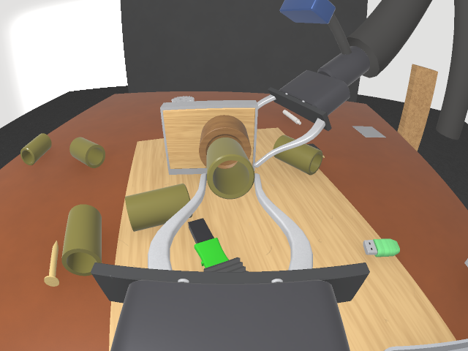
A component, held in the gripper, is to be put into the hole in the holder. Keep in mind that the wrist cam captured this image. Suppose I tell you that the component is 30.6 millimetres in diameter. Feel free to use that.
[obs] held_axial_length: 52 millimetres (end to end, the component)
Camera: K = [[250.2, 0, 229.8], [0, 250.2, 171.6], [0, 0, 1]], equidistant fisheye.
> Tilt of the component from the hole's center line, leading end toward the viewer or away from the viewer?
away
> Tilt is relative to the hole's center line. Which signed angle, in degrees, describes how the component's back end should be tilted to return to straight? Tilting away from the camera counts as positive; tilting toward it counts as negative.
+12.5°
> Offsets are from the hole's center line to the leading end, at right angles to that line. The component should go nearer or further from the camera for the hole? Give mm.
Further, 6.1 mm.
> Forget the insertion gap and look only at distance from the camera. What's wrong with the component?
Too close to the camera.
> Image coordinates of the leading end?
[225, 155]
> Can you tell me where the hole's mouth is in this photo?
[225, 151]
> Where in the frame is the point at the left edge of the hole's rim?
[208, 152]
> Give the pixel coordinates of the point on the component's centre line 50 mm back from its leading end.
[230, 176]
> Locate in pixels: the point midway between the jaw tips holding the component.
[230, 175]
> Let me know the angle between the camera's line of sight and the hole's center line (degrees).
27.6°
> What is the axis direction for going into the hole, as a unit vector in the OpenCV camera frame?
[-0.04, -0.53, 0.85]
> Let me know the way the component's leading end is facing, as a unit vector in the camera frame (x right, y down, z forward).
[-0.09, -0.33, 0.94]
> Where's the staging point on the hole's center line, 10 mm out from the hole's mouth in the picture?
[225, 157]
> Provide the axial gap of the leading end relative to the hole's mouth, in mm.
18.1 mm
